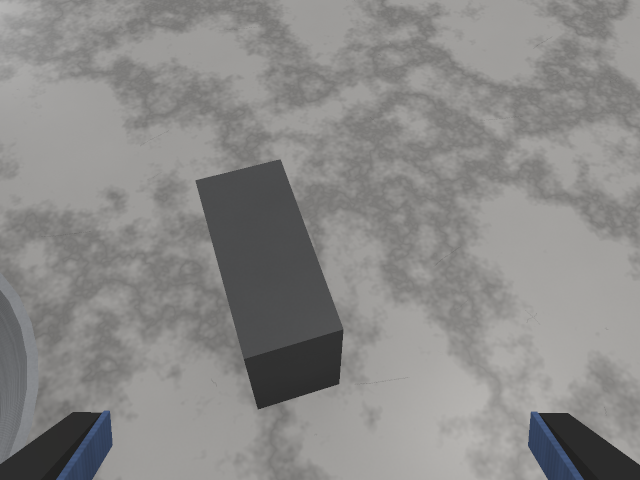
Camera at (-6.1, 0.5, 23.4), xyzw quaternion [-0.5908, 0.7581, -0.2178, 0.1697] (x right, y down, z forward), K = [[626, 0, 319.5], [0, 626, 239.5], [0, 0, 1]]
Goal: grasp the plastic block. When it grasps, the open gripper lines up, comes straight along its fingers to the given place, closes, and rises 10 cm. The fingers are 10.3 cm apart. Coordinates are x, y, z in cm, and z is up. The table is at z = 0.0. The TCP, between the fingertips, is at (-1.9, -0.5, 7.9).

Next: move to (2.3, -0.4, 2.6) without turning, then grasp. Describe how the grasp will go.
It's held firmly, and lifts cleanly.

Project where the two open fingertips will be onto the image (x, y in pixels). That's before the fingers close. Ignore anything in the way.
(140, 351) and (433, 351)
